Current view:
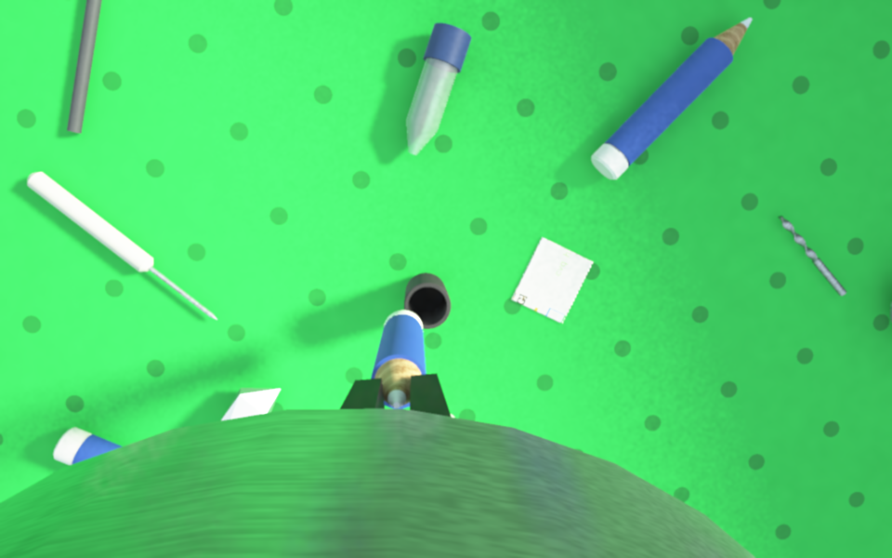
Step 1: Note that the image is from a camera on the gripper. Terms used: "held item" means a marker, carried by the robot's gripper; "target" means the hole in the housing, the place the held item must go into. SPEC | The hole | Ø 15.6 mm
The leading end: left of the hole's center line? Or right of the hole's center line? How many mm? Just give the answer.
Left, 9.6 mm

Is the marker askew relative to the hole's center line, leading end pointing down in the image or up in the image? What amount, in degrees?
0 degrees

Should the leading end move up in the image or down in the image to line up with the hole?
Up

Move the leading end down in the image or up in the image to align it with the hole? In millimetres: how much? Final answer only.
Up, 7.6 mm
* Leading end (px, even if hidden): (403, 328)
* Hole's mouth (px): (427, 306)
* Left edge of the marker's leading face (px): (386, 329)
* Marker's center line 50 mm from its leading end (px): (400, 361)
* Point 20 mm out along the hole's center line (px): (428, 315)

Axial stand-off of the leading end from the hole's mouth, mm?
Hard to tell from nearly end-on: about 0 to 24 mm. A look from the side would help.
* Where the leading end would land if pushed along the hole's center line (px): (403, 325)
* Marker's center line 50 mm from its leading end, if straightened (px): (400, 361)
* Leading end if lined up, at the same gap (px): (428, 309)
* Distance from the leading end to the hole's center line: 12.3 mm
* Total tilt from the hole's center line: 0 degrees
